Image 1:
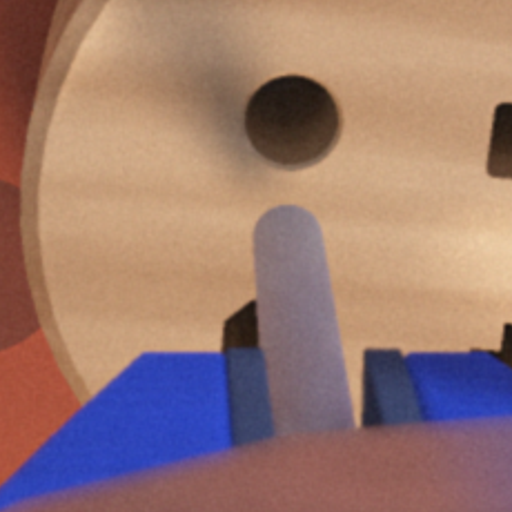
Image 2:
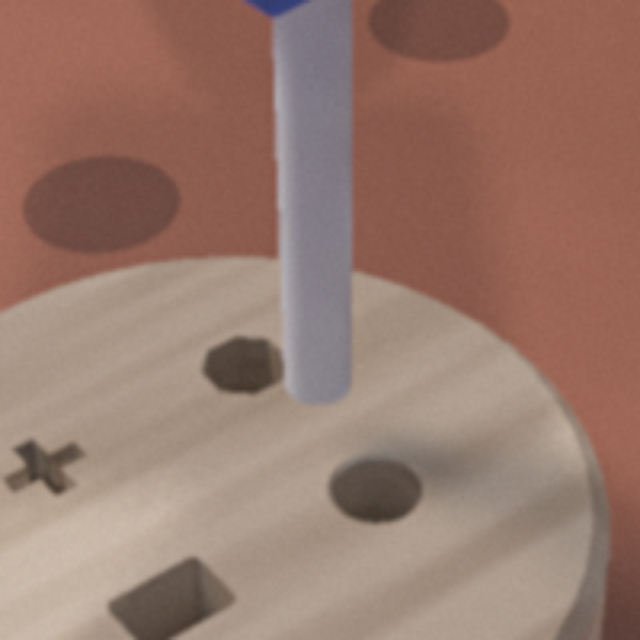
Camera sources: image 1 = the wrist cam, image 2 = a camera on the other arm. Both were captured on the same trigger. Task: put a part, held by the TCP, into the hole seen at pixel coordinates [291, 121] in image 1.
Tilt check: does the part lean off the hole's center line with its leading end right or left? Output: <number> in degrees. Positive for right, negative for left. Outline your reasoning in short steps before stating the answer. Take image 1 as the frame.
Leading end at [287, 238]
30 mm back along its center line: [305, 382]
If it were straight, that would be at [313, 386]
The difference has a component of 7.6 px left
At about 14.95 px/mm, that's 7.6 / 14.95 = 0.5 mm
Its back end leans asin(0.5 / 30) = 1° that way, so its leading end points right
Final answer: 1
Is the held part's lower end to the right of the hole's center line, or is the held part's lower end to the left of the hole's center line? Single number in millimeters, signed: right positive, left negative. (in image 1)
-2.2
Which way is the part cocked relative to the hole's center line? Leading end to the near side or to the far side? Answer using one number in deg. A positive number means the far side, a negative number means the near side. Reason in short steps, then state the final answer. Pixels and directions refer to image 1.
If it were straight, the part would be seen about 20° from end-on
It's seen about 19° from end-on
Its back end leans 20 - 19 = 1° to the near side, so its leading end points to the far side
Final answer: 1
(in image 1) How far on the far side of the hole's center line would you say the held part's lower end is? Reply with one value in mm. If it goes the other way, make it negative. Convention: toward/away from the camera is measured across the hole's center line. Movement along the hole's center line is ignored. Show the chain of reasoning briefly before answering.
Image 1: leading end at [287, 238], hole at [291, 121]
Image 2: leading end at [318, 382], hole at [377, 487]
Let g be the gap along the axis, d the offset away from image 1's camera, and s the offset to the right in image 1
s ≈ -2.2 mm
In image 1 it looks 9.1 mm out along the axis: 0.28 g + 0.96 d + 0.02 s = 9.1
In image 2 it looks 9.0 mm out along the axis: 0.7 g + 0.42 d - 0.58 s = 9.0
Solving: g = 6.4 mm, d = 7.6 mm
Final answer: 7.6
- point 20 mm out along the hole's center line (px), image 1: [308, 197]
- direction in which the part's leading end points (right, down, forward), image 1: [0.02, -0.26, 0.96]
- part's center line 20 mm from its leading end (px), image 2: [315, 192]
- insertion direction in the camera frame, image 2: [-0.01, 0.67, 0.74]
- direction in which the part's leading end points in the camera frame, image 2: [-0.03, 0.68, 0.73]
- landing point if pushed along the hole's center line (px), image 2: [320, 437]
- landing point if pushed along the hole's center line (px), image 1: [282, 212]
